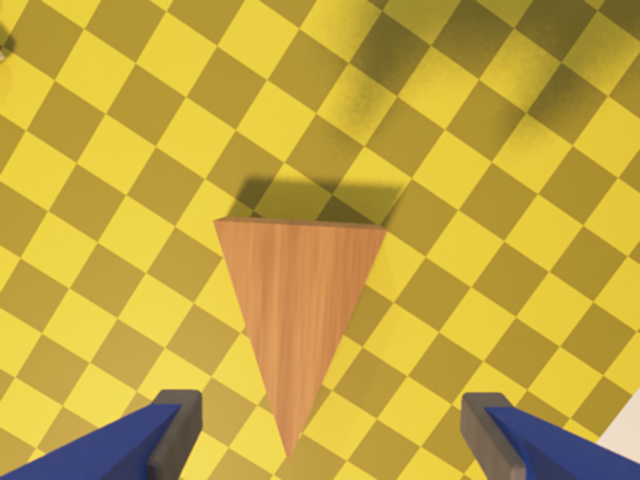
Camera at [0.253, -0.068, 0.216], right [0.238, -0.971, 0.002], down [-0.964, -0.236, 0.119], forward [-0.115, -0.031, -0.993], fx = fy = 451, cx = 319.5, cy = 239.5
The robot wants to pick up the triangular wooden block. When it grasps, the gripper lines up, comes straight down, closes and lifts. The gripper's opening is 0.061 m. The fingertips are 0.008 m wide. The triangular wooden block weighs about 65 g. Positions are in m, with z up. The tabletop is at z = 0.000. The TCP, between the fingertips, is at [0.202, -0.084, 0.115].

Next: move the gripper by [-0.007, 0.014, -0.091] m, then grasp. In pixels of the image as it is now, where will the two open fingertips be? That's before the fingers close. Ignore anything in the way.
[221, 315] and [360, 317]

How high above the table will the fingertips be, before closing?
0.024 m

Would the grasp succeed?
Yes.

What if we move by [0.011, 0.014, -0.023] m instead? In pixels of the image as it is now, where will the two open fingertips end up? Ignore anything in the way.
[184, 322] and [399, 324]

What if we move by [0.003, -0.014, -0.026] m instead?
[275, 368] and [482, 370]

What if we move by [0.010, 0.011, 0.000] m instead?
[165, 361] and [425, 363]
